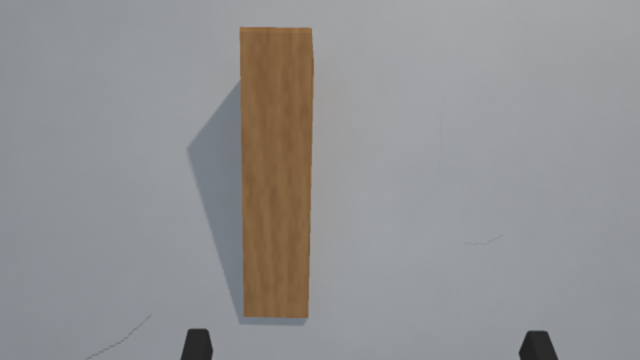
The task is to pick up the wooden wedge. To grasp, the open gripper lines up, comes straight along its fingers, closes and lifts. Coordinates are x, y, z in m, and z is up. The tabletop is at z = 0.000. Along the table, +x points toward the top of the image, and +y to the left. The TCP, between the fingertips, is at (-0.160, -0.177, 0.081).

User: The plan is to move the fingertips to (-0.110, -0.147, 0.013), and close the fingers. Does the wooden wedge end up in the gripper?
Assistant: Yes
